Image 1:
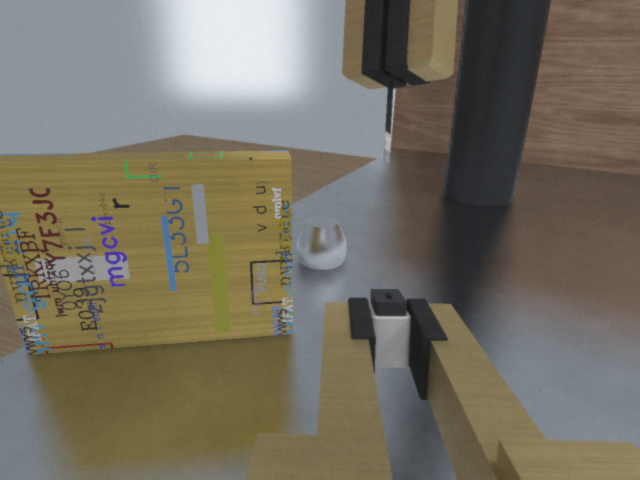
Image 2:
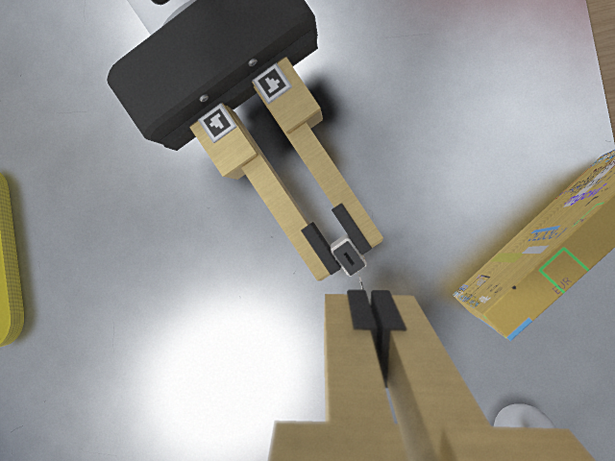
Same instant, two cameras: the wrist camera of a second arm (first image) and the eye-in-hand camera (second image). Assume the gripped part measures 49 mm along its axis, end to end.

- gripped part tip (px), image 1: [386, 161]
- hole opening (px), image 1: [387, 295]
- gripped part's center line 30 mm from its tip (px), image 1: [391, 76]
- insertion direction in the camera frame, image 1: [0.00, 0.99, 0.16]
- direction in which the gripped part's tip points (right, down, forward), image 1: [-0.05, 1.00, 0.08]
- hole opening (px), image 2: [349, 259]
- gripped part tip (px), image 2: [360, 281]
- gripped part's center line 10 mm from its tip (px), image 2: [362, 288]
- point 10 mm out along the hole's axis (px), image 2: [350, 262]
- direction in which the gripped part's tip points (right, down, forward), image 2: [0.03, -0.22, 0.98]
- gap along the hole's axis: 49 mm
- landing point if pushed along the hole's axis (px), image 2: [353, 260]
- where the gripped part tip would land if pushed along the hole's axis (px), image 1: [382, 293]

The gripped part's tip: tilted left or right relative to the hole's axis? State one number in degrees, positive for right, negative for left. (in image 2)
-1

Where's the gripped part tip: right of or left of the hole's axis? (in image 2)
right

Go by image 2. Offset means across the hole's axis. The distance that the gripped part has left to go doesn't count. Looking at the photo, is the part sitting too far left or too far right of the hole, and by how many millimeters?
Too far right, 3 mm

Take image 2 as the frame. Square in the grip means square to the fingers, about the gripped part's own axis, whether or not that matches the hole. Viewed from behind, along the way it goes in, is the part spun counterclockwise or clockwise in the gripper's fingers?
counterclockwise

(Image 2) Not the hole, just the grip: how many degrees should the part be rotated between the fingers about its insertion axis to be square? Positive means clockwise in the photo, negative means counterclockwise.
15°

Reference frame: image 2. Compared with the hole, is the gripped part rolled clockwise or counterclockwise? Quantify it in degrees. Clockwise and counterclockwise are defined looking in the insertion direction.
clockwise, 22 deg
